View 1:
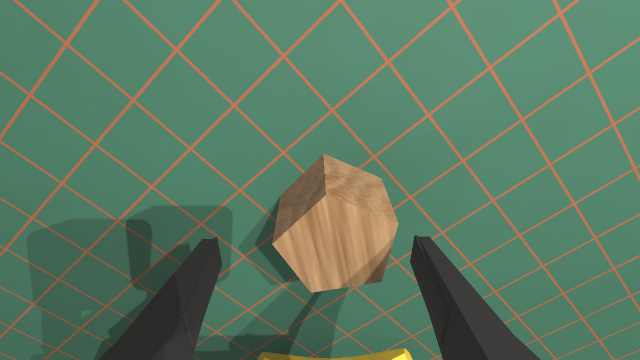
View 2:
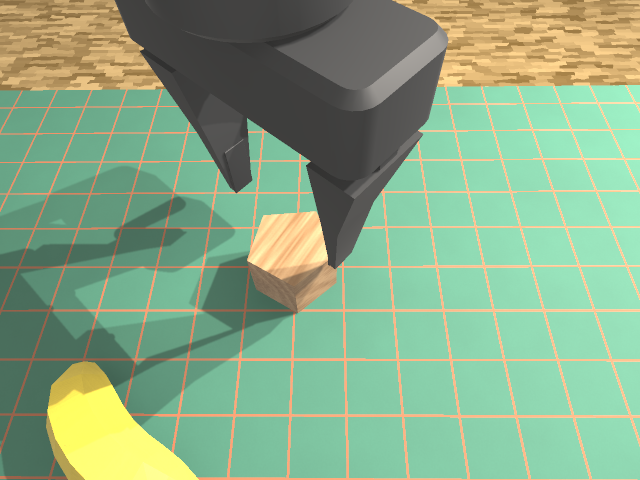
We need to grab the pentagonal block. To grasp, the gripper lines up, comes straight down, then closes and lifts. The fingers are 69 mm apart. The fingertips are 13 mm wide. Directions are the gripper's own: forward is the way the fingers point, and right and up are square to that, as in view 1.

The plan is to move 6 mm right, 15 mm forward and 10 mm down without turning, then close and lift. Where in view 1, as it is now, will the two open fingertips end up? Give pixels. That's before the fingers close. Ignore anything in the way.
(248, 246) and (414, 244)

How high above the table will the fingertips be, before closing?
29 mm

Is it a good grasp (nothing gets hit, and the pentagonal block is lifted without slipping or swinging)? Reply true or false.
true
